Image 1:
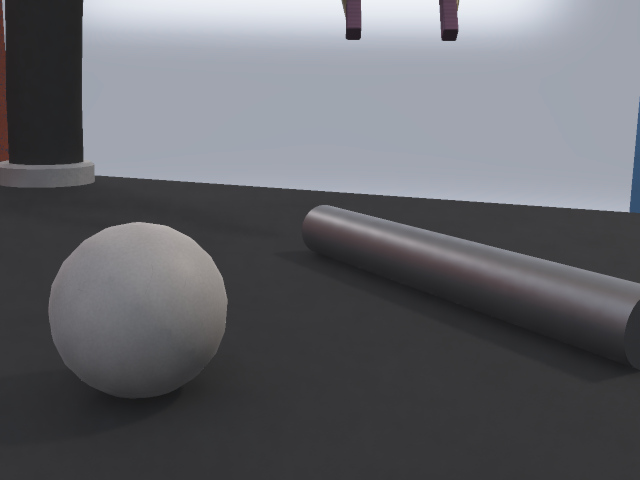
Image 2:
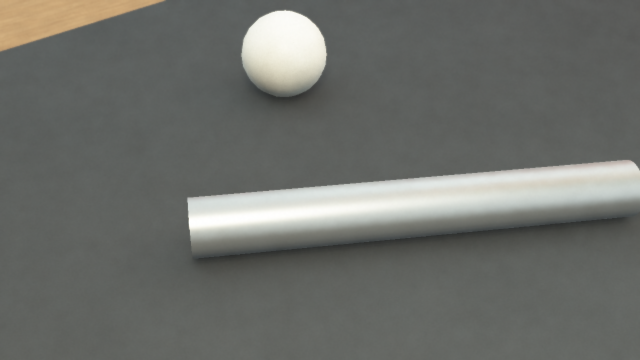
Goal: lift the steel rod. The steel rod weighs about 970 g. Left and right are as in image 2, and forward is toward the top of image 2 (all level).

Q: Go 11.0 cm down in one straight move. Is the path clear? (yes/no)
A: yes
